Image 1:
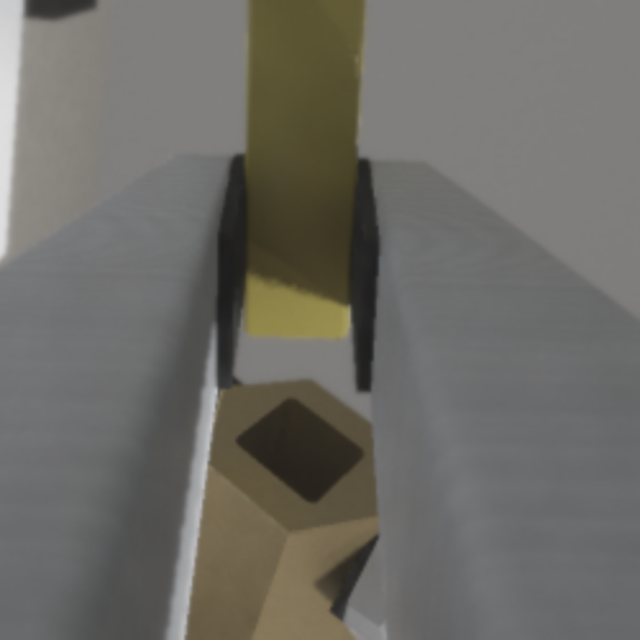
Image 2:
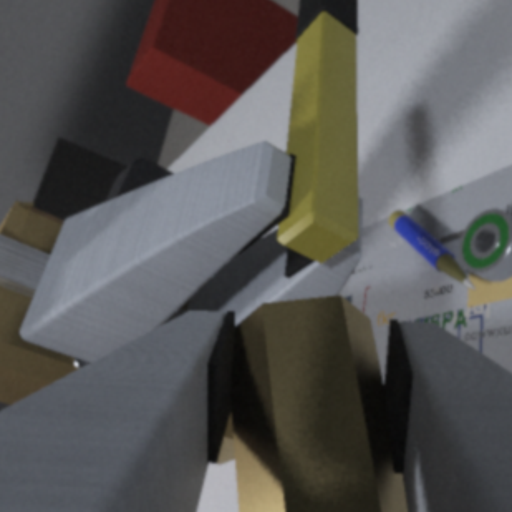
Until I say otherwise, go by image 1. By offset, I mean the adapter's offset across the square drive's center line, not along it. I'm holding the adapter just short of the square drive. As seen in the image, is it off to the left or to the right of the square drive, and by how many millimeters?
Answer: To the right, 1.2 mm

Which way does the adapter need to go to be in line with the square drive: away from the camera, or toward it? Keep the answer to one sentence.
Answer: It needs to go away from the camera.

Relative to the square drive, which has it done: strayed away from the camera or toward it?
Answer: toward

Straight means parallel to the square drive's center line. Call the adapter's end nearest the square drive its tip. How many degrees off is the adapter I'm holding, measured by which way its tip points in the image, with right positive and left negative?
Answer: 13.8°
